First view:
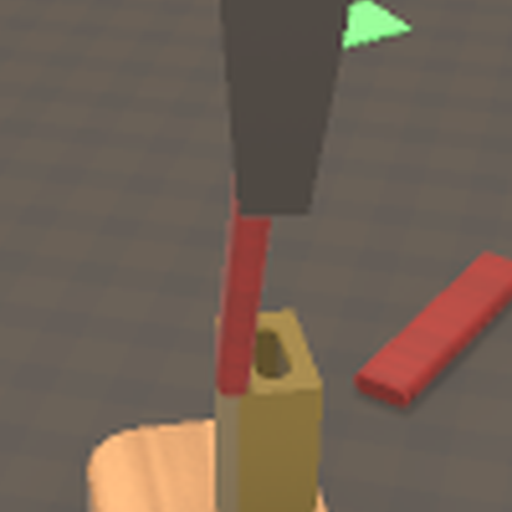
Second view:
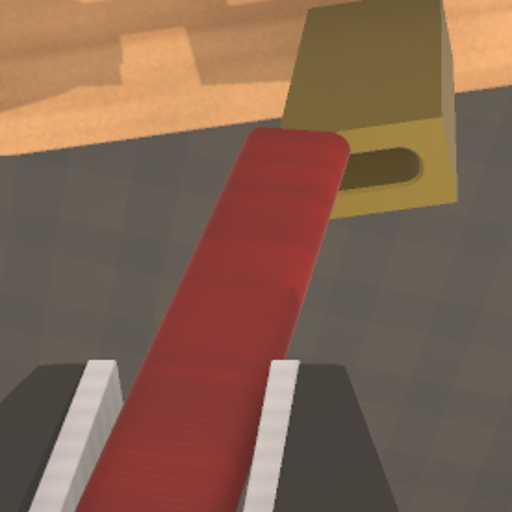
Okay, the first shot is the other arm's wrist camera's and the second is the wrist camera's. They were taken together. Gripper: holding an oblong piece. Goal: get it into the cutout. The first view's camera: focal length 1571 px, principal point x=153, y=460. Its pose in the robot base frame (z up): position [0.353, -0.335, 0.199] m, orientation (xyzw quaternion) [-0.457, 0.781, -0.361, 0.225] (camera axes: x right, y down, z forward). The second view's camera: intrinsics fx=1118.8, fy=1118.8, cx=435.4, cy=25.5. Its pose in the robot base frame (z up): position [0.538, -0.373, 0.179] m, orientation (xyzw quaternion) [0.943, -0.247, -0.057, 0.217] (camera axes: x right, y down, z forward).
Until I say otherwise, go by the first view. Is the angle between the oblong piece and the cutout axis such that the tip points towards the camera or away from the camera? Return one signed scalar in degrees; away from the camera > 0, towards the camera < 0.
7
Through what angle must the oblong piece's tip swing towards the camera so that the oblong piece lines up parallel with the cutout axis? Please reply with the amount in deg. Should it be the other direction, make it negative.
7
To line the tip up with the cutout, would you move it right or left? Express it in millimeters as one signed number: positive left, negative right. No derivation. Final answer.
-4.7
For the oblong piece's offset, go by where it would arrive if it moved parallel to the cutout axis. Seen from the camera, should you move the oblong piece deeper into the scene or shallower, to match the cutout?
Deeper
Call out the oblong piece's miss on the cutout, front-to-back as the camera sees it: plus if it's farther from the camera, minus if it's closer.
-7.4 mm
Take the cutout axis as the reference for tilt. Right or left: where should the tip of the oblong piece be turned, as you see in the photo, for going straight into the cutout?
right
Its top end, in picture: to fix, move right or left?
left
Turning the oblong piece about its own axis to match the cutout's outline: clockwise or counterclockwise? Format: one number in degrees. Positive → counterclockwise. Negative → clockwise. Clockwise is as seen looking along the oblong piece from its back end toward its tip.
9
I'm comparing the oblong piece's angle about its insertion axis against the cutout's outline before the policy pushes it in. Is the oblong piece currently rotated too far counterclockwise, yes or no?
No.
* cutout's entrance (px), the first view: x=267, y=351
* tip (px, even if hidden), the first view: x=231, y=370
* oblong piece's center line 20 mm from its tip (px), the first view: x=246, y=250
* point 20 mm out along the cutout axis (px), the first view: x=270, y=222
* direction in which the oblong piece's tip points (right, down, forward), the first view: [-0.05, 0.68, 0.73]
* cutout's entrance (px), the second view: x=368, y=171
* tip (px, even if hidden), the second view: x=298, y=143
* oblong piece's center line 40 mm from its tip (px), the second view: x=177, y=456
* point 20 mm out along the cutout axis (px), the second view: x=356, y=289
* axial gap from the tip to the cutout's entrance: 2.2 mm
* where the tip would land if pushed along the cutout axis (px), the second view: x=301, y=132
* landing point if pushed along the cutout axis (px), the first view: x=231, y=383
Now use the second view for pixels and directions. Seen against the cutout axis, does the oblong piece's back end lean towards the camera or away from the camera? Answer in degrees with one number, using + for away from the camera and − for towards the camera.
6
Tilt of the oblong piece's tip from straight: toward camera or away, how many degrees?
Toward, 6°
